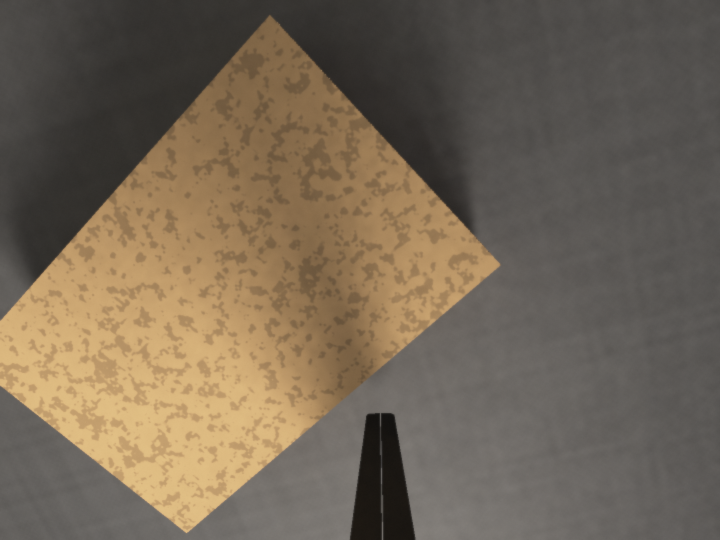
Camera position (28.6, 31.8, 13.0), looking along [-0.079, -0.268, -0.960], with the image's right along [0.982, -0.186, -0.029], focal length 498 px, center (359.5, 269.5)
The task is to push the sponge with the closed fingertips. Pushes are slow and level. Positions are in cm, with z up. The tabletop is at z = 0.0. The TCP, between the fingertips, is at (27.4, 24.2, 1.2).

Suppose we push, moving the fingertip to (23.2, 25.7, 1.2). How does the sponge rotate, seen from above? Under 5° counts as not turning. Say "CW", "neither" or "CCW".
CW

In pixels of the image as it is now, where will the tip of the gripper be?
(217, 398)

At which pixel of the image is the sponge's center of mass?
(238, 293)
